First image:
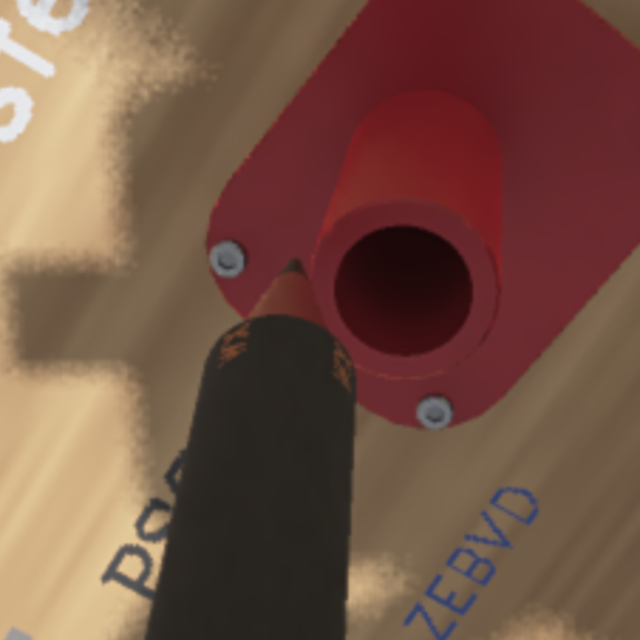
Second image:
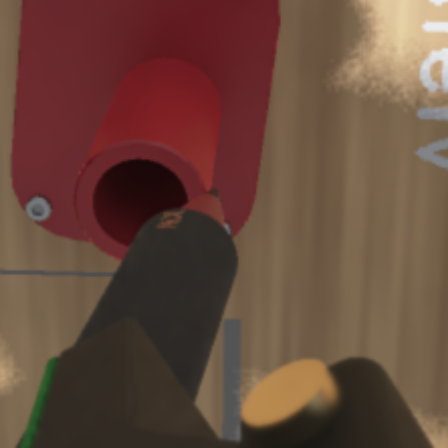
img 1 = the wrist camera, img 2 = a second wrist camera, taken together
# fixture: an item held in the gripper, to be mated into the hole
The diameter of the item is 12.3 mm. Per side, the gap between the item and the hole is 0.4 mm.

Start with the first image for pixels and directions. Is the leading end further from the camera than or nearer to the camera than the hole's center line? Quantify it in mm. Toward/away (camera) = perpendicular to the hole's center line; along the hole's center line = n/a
nearer, 0.5 mm
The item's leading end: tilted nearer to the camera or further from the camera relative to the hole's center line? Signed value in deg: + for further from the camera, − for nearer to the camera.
-3.6
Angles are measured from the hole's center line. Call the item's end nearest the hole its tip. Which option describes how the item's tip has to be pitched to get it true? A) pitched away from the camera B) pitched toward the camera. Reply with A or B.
A
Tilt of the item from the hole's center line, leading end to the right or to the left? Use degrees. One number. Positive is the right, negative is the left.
-4.6
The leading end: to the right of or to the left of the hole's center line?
left
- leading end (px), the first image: [295, 264]
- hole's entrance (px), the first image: [403, 291]
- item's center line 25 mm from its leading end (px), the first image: [278, 390]
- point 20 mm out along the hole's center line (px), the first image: [389, 373]
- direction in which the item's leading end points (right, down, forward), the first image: [-0.03, -0.45, 0.89]
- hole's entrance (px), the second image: [140, 204]
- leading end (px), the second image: [214, 192]
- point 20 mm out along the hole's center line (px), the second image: [123, 265]
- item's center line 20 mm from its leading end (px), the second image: [190, 247]
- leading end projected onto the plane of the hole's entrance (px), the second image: [214, 188]
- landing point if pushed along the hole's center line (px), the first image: [297, 258]
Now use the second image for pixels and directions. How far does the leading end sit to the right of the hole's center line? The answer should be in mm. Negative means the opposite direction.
9.3
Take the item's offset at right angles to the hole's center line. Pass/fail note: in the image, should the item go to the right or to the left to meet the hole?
To the left
